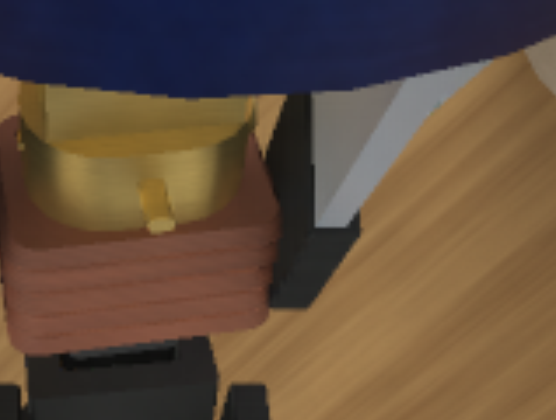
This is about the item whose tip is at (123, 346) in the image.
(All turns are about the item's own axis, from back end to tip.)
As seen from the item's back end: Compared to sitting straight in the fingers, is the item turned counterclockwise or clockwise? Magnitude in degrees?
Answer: 11° counterclockwise
